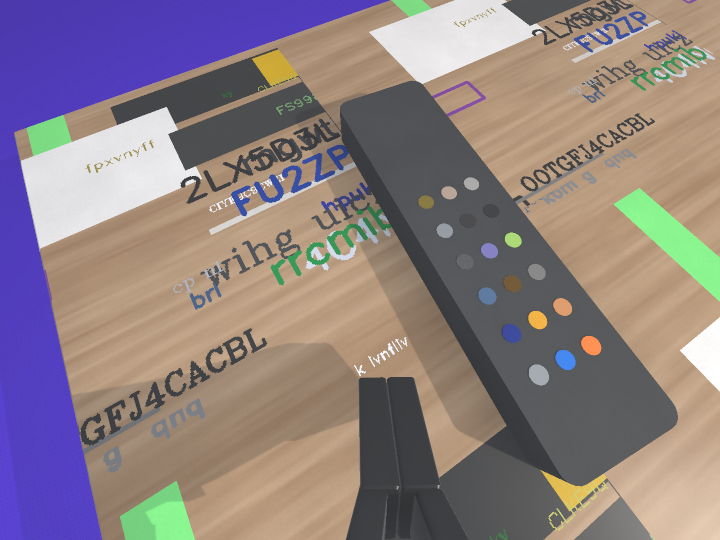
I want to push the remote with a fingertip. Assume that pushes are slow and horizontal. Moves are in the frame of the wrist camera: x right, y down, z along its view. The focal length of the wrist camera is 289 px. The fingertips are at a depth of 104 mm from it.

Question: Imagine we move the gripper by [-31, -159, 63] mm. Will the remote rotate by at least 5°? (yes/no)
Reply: no

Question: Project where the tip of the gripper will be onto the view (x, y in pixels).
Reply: [322, 76]

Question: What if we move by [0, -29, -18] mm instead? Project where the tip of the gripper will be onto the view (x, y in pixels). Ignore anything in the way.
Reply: [390, 331]

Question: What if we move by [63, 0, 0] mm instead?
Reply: [561, 400]
